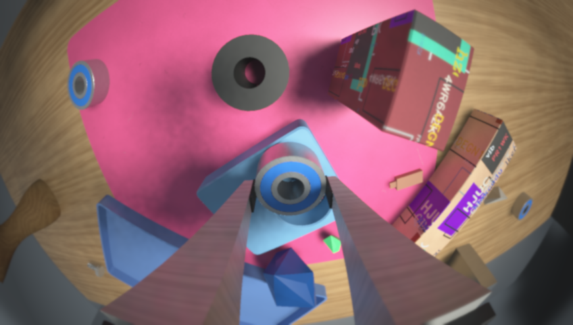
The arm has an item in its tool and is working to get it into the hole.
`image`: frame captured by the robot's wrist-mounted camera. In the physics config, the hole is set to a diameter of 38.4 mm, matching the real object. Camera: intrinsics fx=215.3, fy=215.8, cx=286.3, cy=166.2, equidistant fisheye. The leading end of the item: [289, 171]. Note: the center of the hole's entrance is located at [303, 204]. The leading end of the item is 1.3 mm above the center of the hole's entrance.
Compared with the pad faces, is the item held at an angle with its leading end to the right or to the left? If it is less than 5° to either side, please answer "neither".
neither
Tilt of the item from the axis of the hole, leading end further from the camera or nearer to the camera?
nearer
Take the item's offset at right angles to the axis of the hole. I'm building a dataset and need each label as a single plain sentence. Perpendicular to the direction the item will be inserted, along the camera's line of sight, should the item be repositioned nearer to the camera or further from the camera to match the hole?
It should be repositioned further from the camera.
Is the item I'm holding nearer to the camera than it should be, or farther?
It's nearer than it should be.
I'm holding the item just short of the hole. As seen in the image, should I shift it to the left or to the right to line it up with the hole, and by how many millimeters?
To the right, 6.6 mm
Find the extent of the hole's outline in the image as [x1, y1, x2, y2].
[273, 179, 331, 226]
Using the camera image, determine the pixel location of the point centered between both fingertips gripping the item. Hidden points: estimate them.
[290, 184]
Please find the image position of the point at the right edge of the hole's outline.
[331, 201]
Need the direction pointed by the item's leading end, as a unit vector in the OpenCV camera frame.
[-0.04, -0.49, 0.87]
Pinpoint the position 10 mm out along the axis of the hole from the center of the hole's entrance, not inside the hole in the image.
[304, 214]
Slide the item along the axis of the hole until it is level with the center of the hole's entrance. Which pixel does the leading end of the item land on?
[289, 170]
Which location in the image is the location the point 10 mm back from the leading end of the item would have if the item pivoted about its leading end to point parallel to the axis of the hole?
[289, 179]
